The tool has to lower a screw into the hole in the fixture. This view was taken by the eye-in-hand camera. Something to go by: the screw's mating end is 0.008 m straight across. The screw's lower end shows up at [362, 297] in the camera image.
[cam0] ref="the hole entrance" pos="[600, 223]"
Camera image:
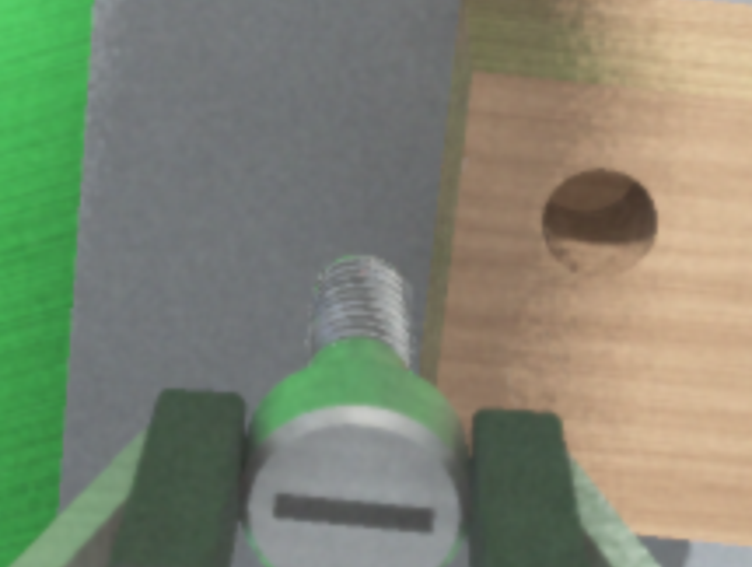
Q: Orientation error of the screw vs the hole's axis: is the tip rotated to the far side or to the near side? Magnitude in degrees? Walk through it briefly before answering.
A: Tip at [362, 297]
20 mm back along its center line: [356, 457]
If it were straight, that would be at [355, 427]
The difference has a component of 32.0 px to the far side
At about 13.65 px/mm, that's 32.0 / 13.65 = 2.3 mm
Its rear end leans asin(2.3 / 20) = 7° that way, so its tip points to the near side
So: 7° to the near side
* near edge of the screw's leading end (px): [356, 253]
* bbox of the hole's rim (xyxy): [541, 168, 658, 277]
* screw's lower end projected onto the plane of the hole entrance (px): [365, 241]
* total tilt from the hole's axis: 7°
